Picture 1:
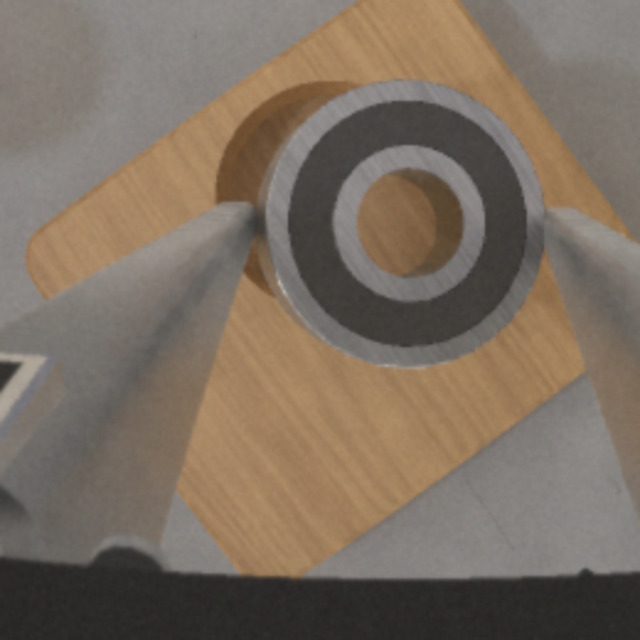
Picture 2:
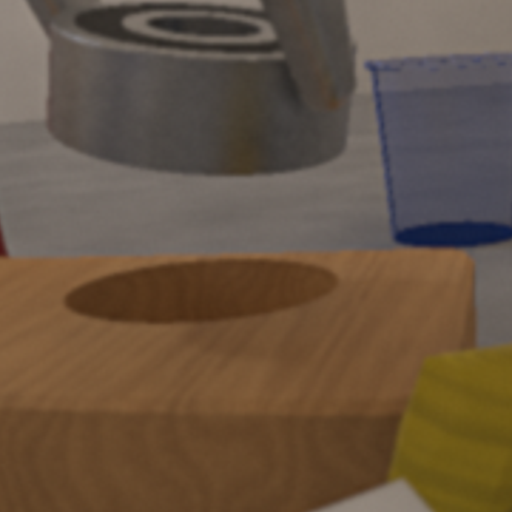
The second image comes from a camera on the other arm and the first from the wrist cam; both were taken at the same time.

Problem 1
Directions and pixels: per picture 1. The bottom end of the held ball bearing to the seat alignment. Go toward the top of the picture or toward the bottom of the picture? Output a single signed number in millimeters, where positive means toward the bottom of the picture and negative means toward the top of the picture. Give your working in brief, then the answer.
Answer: Bottom at (387, 226), seat at (330, 195)
Gap along the axis ≈ 28.3 mm
Pushed straight in, it lands at (387, 232)
Its miss has a component of 36.2 px toward the bottom of the picture
Scale that way ≈ 4.96 px/mm
Offset = 36.2 / 4.96 = 7.3 mm
Answer: -7.3
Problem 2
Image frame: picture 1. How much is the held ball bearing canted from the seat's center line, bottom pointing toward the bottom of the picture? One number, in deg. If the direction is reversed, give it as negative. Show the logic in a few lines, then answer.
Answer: Bottom at (387, 226)
10 mm back along its center line: (401, 224)
If it were straight, that would be at (387, 223)
The difference has a component of 0.5 px toward the bottom of the picture
At about 6.04 px/mm, that's 0.5 / 6.04 = 0.1 mm
Its rear end leans asin(0.1 / 10) = 1° that way, so its bottom points toward the top of the picture
Answer: -1
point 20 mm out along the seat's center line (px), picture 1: (324, 187)
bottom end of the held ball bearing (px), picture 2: (197, 129)
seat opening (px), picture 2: (201, 287)
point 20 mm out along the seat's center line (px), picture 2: (192, 171)
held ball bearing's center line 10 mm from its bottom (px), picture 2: (201, 66)
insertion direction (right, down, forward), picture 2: [0.08, 0.99, 0.14]
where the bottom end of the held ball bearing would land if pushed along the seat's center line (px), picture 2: (210, 306)
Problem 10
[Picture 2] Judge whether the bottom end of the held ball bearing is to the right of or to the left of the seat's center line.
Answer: right
